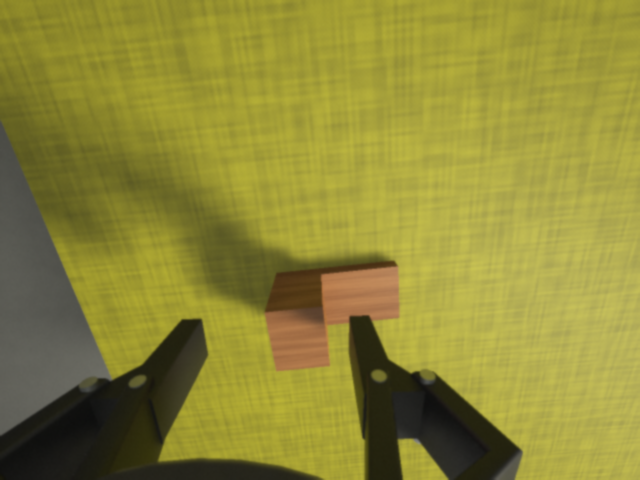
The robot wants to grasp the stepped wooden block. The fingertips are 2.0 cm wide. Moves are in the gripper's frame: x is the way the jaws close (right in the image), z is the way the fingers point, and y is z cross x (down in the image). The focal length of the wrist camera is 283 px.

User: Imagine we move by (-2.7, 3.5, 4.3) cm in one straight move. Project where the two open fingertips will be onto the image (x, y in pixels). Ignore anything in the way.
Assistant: (196, 340) and (298, 338)

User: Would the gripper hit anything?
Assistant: Yes

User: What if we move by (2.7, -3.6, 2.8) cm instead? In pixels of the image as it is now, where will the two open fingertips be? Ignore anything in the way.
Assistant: (270, 239) and (398, 237)

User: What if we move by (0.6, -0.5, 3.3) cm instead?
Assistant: (236, 289) and (352, 287)

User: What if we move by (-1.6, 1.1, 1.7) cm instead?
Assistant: (188, 333) and (312, 331)

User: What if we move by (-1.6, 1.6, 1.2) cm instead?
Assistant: (186, 349) and (313, 346)

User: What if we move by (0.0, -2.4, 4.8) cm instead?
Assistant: (230, 249) and (340, 247)

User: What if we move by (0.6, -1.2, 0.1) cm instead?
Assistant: (214, 314) and (361, 311)
